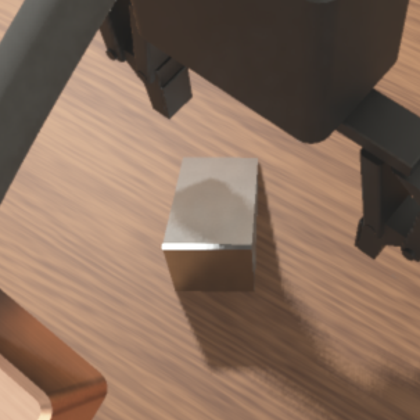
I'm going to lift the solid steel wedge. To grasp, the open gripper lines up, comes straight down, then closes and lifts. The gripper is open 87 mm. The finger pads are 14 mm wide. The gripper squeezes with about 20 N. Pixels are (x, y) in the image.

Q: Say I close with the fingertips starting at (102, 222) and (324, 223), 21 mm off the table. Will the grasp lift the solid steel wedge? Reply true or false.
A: true
